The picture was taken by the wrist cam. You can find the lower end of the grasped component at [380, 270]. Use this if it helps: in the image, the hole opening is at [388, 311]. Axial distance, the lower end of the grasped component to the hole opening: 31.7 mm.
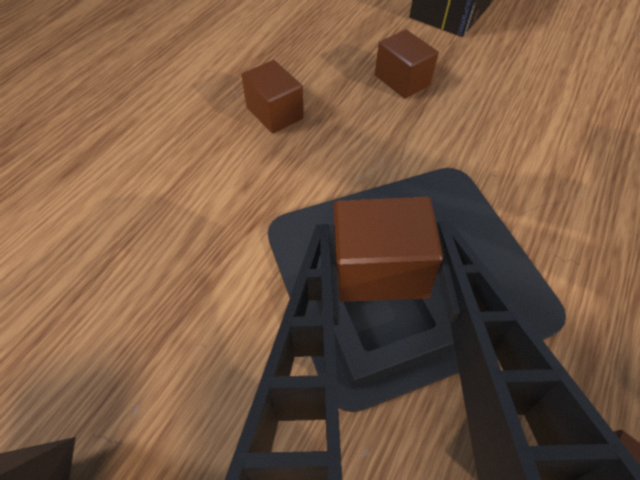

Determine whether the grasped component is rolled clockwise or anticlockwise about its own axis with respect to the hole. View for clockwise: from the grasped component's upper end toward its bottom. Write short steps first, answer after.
Across its bottom, its midline runs from [339, 272] to [421, 269]
Matched to the hole, that would run from [342, 284] to [417, 257]
So it's rolled about 19° clockwise
=> Clockwise
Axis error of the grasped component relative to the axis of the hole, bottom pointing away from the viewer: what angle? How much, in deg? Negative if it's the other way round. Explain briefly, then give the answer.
If it were straight, the grasped component would be seen about 30° from end-on
It's seen about 31° from end-on
Its upper end leans 31 - 30 = 1° away from the viewer, so its bottom points toward the viewer
=> -1
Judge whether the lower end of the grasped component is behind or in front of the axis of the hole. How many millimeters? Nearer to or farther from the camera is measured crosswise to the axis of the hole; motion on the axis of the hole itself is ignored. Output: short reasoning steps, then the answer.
Bottom at [380, 270], hole at [388, 311]
Gap along the axis ≈ 31.7 mm
Pushed straight in, it lands at [368, 314]
Its miss has a component of 8.8 px toward the viewer
Scale that way ≈ 2.59 px/mm
Offset = 8.8 / 2.59 = 3.4 mm
=> 3.4 mm in front
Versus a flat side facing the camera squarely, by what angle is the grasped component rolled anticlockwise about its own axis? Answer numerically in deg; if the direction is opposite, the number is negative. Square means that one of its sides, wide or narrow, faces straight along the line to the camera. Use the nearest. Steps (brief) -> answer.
Across its bottom, its midline runs from [339, 272] to [421, 269]
Square to the camera, that would run from [339, 265] to [421, 276]
So it's rolled about 12° anticlockwise
=> 12
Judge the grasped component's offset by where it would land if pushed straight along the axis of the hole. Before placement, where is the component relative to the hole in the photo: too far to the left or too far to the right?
It's too far to the left.
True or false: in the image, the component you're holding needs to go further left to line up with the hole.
False
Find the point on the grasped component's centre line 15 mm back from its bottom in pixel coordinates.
[383, 241]
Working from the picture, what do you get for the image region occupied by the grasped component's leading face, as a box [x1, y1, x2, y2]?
[337, 243, 426, 300]
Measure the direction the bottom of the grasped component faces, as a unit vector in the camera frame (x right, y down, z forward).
[0.05, 0.57, 0.82]
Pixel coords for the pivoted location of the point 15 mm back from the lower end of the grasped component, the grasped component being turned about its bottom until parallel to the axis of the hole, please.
[387, 243]
